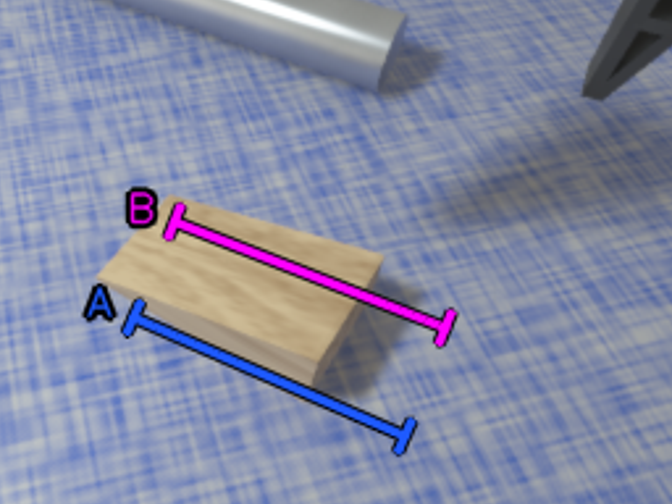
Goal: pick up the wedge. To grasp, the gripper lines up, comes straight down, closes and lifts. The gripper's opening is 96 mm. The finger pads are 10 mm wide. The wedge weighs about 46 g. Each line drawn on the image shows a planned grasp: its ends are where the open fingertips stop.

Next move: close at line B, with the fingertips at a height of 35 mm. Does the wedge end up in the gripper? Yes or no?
No
